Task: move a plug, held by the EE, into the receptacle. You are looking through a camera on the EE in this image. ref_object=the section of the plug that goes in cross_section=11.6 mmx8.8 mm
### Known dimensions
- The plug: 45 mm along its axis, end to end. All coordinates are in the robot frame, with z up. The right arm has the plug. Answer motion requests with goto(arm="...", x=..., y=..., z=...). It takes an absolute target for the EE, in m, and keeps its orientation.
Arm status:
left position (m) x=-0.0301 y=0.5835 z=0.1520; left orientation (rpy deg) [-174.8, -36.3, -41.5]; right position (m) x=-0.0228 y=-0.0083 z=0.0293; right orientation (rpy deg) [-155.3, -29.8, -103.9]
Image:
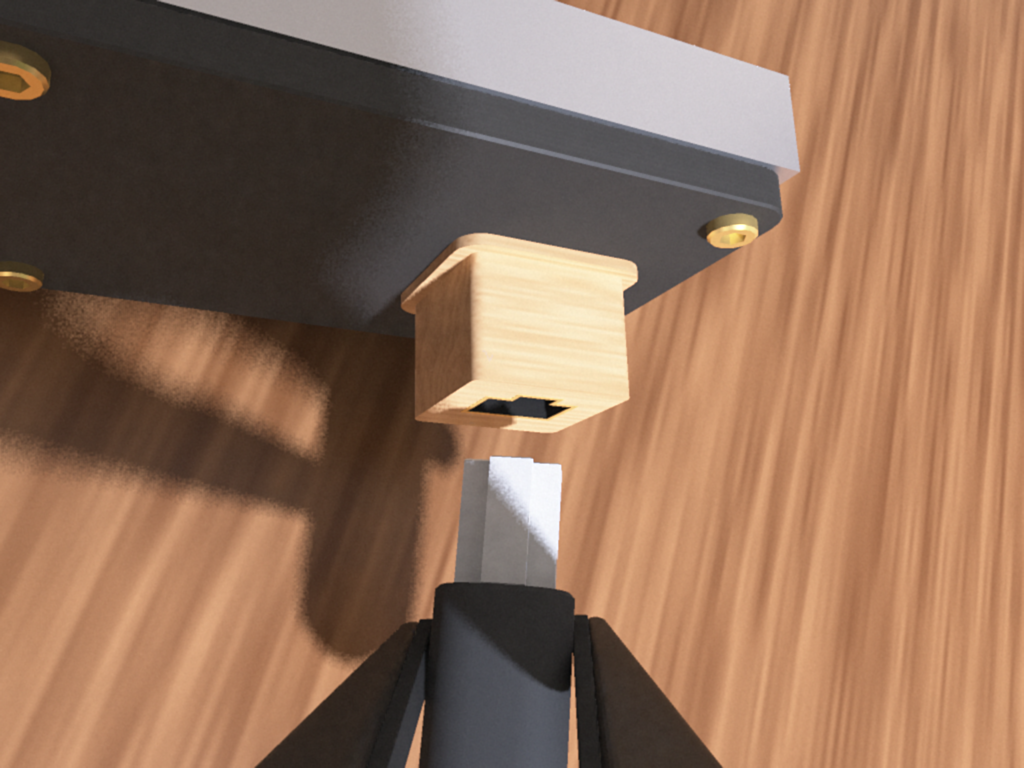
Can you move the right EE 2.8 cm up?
goto(arm="right", x=-0.0228, y=-0.0083, z=0.0573)
